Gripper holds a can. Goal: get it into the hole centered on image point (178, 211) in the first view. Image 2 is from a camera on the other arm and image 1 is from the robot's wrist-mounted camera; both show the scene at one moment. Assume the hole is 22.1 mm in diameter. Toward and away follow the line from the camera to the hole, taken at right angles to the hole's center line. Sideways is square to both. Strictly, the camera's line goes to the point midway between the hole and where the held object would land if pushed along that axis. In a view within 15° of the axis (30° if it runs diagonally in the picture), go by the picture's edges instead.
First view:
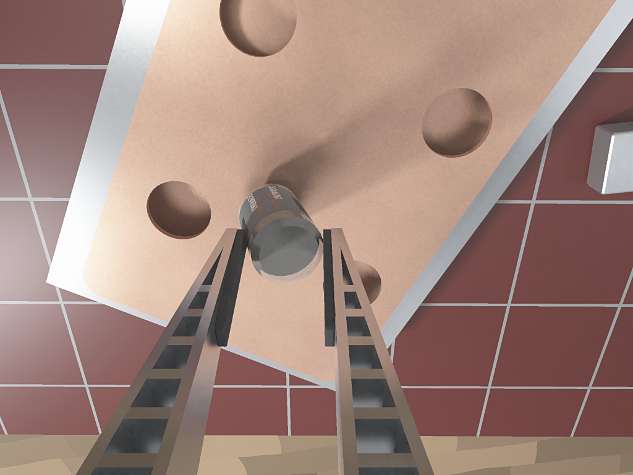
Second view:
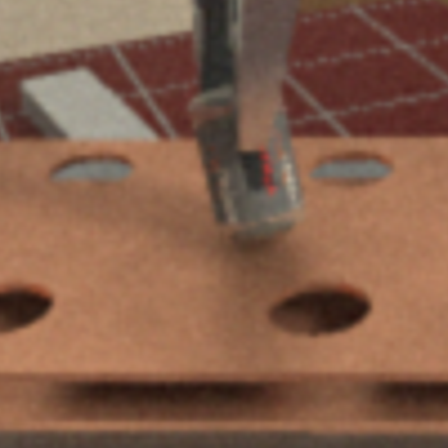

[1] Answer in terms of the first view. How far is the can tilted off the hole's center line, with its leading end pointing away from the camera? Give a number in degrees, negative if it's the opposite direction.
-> 9
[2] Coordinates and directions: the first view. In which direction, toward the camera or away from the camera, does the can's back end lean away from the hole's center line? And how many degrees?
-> Toward, 9 deg
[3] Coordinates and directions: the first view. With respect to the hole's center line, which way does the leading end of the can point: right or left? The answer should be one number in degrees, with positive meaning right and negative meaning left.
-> -12
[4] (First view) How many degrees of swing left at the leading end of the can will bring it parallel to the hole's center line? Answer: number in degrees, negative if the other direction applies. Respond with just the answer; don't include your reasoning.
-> -12
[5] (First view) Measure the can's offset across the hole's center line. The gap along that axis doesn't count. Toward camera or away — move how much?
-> 15.2 mm away from the camera.
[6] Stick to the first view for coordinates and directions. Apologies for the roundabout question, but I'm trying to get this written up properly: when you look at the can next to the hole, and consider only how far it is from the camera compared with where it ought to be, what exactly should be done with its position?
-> Move it farther from the camera
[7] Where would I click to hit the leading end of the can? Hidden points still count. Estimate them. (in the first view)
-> (268, 211)
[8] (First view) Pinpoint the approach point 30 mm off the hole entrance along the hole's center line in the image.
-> (151, 254)
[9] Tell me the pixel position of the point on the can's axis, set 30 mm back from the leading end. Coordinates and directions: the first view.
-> (286, 248)
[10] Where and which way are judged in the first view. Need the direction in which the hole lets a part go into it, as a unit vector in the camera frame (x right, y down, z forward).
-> [0.00, -0.46, 0.89]
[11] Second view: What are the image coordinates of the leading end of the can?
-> (263, 231)
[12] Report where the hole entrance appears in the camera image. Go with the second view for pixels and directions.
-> (319, 307)
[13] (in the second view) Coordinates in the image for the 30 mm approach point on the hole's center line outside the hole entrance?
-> (309, 180)
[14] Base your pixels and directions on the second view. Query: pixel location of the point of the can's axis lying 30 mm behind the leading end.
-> (236, 105)
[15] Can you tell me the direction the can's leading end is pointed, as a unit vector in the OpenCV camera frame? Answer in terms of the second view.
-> [0.18, 0.96, 0.20]
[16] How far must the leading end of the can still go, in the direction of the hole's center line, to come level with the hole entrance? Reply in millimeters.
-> 3.9 mm
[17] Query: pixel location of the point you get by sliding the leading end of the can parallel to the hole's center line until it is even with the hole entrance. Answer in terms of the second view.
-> (265, 245)
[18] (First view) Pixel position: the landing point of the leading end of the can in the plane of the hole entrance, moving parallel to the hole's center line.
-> (269, 206)
